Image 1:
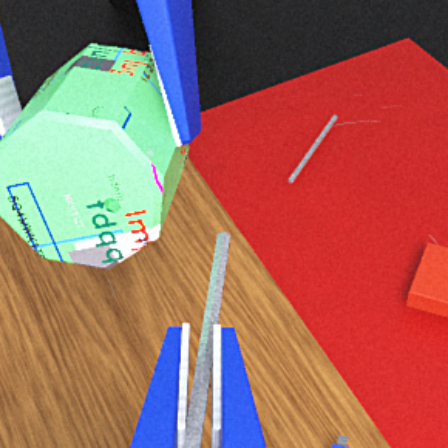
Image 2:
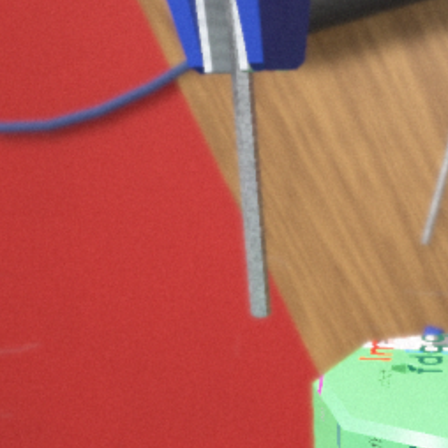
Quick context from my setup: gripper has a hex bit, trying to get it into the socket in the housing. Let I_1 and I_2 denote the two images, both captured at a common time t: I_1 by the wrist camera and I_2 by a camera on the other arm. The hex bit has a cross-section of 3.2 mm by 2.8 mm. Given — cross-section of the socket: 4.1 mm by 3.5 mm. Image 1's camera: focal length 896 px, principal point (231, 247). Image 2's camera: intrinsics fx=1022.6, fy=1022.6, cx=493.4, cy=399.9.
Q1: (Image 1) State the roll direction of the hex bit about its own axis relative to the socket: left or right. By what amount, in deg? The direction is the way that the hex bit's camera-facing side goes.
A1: Can't tell exactly from this view: probably between 7° left and 22° right. I'd look again from closer, or from another side.
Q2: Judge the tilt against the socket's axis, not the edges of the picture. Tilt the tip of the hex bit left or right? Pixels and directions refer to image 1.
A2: Right
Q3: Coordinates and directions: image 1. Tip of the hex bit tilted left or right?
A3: Left
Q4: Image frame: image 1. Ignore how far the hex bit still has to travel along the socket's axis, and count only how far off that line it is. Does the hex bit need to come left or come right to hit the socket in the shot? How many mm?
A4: Left, 26 mm
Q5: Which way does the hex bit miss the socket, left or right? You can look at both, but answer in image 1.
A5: right
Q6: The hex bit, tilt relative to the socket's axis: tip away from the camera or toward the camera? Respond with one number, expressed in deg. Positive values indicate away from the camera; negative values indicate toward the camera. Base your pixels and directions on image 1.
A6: -1
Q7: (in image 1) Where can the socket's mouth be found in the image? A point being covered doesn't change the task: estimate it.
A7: (111, 206)
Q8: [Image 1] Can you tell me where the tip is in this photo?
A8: (223, 236)
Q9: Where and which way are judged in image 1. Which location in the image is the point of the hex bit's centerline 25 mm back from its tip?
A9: (213, 306)
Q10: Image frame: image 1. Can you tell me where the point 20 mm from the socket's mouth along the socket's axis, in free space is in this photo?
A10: (88, 254)
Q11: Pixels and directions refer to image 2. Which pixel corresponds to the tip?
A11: (261, 315)
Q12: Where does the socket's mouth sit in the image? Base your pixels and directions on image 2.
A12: (404, 367)
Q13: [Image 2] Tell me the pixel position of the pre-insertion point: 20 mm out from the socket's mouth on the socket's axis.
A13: (406, 240)
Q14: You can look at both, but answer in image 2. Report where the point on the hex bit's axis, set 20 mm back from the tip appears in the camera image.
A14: (251, 190)
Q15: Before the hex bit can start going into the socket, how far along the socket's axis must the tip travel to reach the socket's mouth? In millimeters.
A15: 3 mm
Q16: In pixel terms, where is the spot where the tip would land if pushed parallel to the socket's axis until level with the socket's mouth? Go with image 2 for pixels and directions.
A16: (262, 335)
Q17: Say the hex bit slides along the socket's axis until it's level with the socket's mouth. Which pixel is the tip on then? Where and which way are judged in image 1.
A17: (225, 228)
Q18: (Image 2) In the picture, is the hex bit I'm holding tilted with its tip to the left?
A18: No
